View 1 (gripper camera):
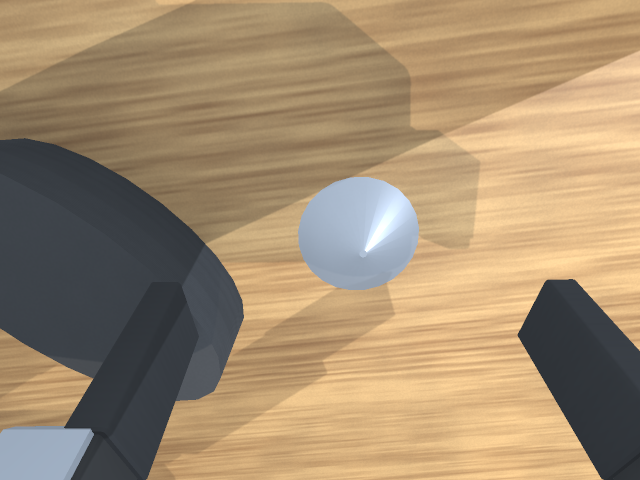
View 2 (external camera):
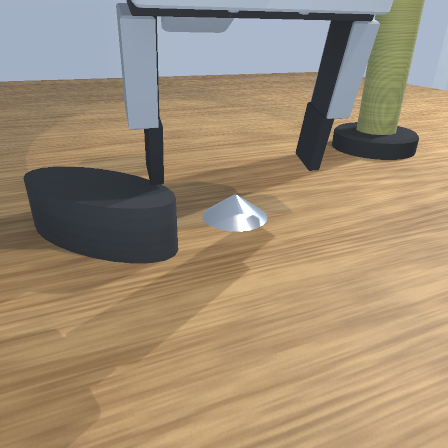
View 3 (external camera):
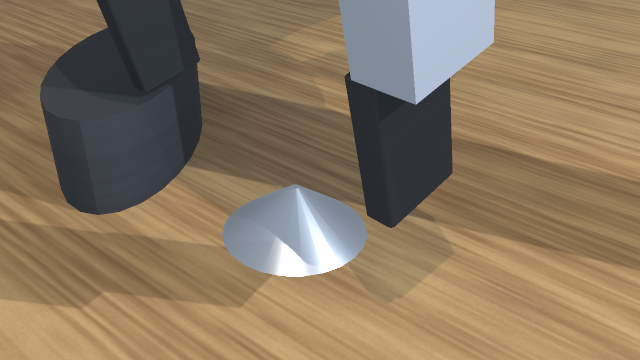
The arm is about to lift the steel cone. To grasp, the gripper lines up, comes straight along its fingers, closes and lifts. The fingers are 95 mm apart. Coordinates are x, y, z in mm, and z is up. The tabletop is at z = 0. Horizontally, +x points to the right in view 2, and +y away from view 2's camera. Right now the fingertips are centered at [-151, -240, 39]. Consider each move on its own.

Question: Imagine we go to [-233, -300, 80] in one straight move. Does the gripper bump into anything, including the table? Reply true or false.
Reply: false

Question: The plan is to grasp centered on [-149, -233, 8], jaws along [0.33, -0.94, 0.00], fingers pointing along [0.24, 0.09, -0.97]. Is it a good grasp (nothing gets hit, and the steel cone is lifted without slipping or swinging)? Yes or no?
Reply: No
